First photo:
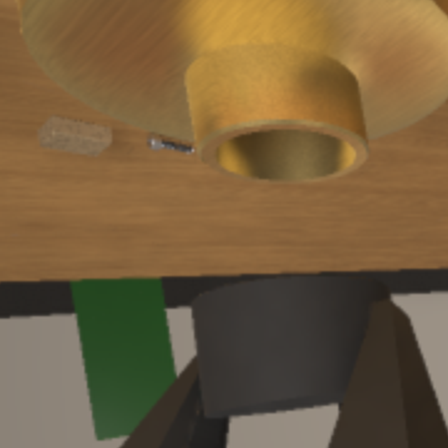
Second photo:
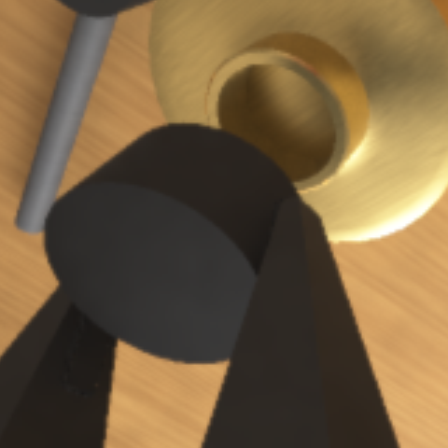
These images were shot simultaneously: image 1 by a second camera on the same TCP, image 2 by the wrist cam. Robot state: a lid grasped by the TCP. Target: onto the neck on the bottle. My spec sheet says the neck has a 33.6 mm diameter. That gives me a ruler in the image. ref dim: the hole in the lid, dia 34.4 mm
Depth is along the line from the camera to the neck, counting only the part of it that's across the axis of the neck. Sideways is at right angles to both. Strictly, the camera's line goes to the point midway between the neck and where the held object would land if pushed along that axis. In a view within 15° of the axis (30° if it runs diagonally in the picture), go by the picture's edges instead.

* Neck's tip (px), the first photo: [288, 157]
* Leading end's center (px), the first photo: [296, 299]
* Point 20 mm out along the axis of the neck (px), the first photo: [303, 250]
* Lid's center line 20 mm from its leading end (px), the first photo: [309, 396]
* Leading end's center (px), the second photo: [217, 213]
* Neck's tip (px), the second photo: [276, 126]
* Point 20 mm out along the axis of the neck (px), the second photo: [234, 162]
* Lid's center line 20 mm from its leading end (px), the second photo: [159, 277]
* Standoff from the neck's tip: 0.0311 m
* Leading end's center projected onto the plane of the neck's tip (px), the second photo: [284, 149]
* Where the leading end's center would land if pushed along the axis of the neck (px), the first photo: [271, 148]
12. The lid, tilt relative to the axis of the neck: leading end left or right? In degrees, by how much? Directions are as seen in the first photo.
Right, 1°
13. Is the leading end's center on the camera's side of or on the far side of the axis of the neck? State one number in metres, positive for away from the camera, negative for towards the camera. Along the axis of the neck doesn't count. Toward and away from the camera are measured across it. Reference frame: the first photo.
-0.0048
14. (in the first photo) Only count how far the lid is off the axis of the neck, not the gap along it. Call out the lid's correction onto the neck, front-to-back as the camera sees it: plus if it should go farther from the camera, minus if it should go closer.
+4.8 mm
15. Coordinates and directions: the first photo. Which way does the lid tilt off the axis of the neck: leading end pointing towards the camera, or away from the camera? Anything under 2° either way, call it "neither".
Away
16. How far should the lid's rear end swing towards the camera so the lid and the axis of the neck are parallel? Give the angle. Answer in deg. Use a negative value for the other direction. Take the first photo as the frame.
-3
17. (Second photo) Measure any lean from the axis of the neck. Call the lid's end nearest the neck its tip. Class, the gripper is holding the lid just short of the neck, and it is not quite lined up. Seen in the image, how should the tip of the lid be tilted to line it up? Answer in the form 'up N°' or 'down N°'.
down 3°
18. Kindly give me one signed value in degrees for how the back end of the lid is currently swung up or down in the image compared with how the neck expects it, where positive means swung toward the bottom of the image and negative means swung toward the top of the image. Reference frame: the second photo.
+3°
